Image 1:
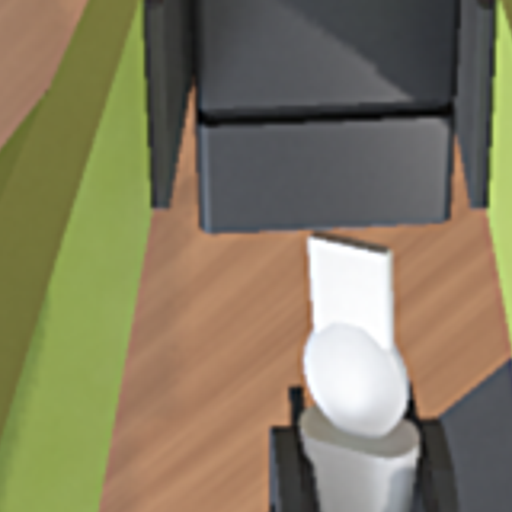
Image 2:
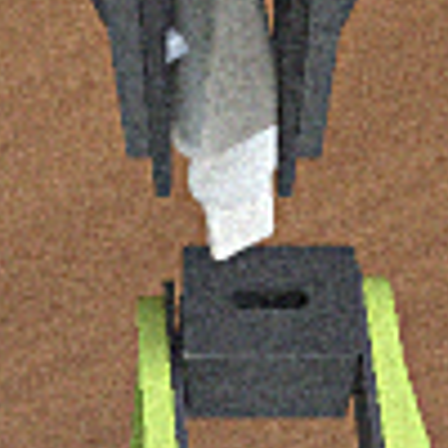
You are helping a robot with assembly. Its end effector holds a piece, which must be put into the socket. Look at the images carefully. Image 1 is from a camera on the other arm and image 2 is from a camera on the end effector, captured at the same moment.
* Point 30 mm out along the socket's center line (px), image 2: (276, 182)
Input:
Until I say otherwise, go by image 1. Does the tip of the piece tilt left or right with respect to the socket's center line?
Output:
Left
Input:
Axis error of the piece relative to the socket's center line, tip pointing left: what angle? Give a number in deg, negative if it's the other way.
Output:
3.2
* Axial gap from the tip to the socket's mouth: 8.4 mm
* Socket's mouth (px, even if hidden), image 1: (318, 186)
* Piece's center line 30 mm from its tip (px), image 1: (360, 465)
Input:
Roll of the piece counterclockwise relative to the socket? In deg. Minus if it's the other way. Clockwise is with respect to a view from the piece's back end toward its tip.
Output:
29.0
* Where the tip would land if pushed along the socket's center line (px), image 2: (242, 272)
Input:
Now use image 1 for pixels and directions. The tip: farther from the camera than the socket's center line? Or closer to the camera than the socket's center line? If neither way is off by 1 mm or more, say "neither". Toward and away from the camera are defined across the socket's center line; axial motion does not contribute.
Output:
Farther
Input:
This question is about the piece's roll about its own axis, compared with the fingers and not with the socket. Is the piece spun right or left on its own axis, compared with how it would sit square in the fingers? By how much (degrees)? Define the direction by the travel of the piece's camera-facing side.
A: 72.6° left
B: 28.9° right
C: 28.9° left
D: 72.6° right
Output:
C
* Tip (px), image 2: (243, 242)
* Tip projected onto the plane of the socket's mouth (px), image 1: (351, 164)
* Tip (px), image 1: (349, 242)
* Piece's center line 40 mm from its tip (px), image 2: (219, 27)
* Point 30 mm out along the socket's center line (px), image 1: (316, 446)
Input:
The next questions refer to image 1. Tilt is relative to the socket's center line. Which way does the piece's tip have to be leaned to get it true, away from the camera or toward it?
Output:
Away
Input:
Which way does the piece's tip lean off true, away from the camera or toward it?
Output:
Toward
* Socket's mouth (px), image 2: (269, 298)
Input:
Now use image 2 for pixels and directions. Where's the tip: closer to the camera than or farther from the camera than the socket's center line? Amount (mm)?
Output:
Farther, 3.3 mm
